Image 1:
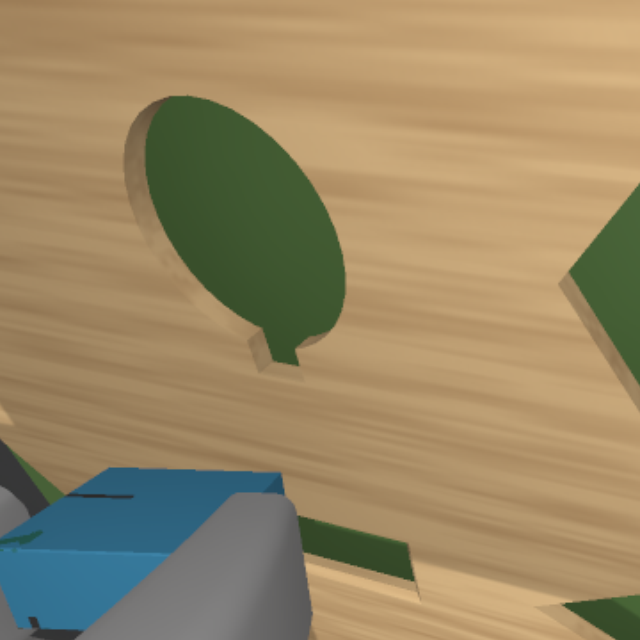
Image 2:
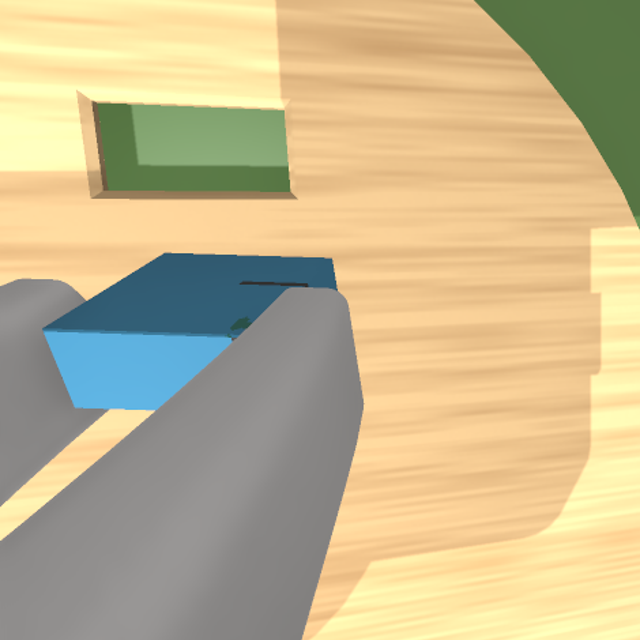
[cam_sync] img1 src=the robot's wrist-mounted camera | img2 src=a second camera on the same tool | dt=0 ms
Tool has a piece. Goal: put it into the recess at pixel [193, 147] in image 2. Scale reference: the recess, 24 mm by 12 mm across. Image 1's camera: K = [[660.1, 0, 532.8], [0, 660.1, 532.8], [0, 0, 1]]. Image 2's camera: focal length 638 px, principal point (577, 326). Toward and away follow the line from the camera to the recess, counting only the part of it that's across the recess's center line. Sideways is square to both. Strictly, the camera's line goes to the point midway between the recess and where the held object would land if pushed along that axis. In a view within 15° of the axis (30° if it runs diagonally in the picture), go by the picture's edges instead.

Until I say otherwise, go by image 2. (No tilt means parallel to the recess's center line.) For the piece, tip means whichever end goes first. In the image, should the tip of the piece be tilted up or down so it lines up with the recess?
down
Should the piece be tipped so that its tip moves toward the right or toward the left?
Its tip should move toward the left.
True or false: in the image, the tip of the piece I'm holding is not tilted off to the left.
True
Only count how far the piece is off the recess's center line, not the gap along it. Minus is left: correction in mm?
-8.5 mm
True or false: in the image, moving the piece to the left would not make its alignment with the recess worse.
True
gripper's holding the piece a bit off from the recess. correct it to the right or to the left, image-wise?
to the left
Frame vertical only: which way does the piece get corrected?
Toward the top
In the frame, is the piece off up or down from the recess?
down
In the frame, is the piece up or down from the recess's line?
It's down from the line in the frame.
